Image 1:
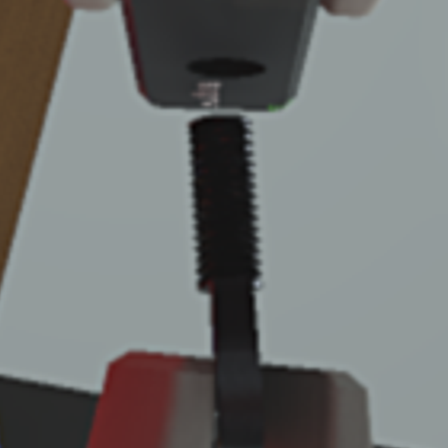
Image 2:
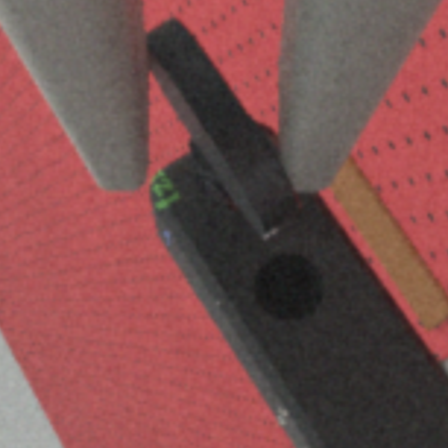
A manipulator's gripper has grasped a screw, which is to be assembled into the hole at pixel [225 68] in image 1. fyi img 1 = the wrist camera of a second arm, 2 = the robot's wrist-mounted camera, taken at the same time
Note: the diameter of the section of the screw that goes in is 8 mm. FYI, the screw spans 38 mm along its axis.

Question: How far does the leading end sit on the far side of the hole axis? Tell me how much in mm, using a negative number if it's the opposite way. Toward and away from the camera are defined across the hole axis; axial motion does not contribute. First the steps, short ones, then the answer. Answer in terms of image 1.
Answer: Image 1: leading end at [219, 121], hole at [225, 68]
Image 2: leading end at [228, 183], hole at [289, 286]
Let g be the gap along the axis, d the offset away from image 1's camera, and s the offset to the right in image 1
s ≈ -0.6 mm
In image 1 it looks 6.4 mm out along the axis: 0.97 g + 0.24 d = 6.4
In image 2 it looks 12.3 mm out along the axis: 0.26 g + 0.74 d - 0.62 s = 12.3
Solving: g = 2.9 mm, d = 15.1 mm
Final answer: 15.1

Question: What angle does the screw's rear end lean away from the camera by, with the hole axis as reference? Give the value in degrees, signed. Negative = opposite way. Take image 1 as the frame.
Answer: -4

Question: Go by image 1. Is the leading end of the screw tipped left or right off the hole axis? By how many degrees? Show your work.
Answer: Leading end at [219, 121]
30 mm back along its center line: [235, 382]
If it were straight, that would be at [214, 383]
The difference has a component of 21.5 px right
At about 8.94 px/mm, that's 21.5 / 8.94 = 2.4 mm
Its rear end leans asin(2.4 / 30) = 5° that way, so its leading end points left
Final answer: left, 5 degrees
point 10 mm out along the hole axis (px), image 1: [224, 158]
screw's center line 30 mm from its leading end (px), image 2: [217, 121]
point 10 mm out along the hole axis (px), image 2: [291, 265]
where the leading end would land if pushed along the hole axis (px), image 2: [228, 191]
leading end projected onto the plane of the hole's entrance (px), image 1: [220, 98]

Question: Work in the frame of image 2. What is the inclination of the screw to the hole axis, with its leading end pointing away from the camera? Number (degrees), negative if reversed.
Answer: 6
